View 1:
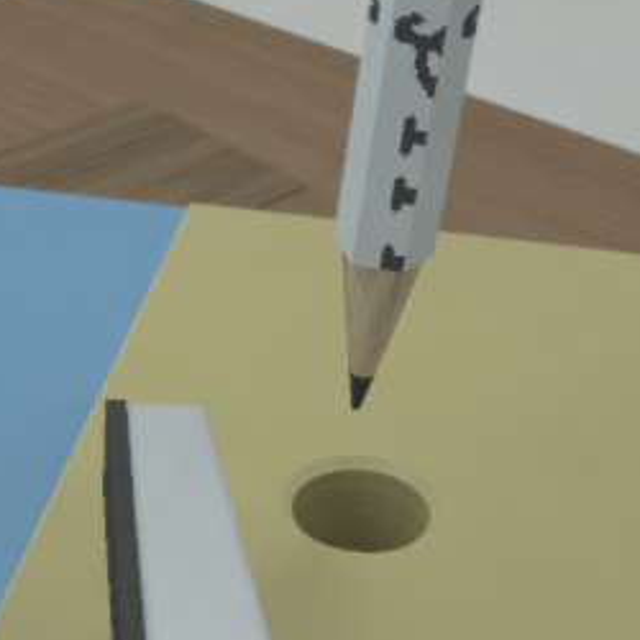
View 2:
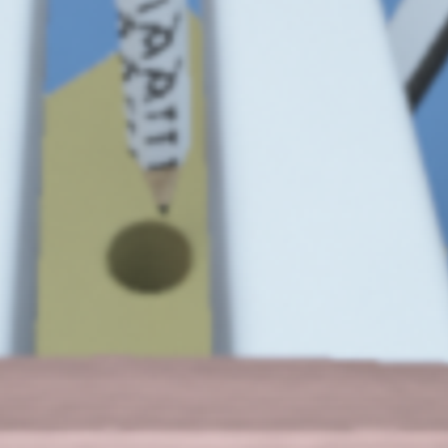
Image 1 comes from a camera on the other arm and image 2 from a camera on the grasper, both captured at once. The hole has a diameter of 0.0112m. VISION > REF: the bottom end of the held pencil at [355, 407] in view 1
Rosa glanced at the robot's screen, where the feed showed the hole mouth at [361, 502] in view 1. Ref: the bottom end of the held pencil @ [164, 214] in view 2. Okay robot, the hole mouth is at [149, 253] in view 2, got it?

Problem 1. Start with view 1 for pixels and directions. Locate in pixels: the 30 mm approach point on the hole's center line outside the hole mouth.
[389, 174]
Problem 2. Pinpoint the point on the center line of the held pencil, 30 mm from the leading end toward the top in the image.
[416, 54]
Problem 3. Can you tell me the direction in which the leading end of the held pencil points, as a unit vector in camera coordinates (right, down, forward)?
[-0.03, 0.80, 0.60]
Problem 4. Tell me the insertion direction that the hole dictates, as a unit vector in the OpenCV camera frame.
[0.03, 0.82, 0.57]
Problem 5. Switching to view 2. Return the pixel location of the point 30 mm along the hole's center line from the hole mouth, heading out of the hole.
[149, 133]
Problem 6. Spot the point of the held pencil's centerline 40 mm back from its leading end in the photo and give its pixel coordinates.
[152, 9]
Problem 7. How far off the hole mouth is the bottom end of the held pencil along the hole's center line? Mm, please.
10.3 mm
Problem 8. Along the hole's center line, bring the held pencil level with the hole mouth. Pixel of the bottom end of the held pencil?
[163, 251]
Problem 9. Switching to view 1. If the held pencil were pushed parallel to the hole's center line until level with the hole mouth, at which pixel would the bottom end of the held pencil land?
[347, 511]
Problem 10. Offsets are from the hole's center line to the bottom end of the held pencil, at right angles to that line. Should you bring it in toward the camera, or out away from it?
Out away from it
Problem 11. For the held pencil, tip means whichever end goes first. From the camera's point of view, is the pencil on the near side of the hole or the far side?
The near side.
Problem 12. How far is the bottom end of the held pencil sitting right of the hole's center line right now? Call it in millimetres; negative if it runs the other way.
-1.0
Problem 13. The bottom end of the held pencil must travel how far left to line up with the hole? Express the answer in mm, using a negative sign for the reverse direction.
-1.0
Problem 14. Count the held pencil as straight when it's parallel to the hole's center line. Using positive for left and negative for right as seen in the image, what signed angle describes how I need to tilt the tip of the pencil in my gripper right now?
-4°
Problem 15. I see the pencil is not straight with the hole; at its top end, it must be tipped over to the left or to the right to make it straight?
It must be tipped to the left.
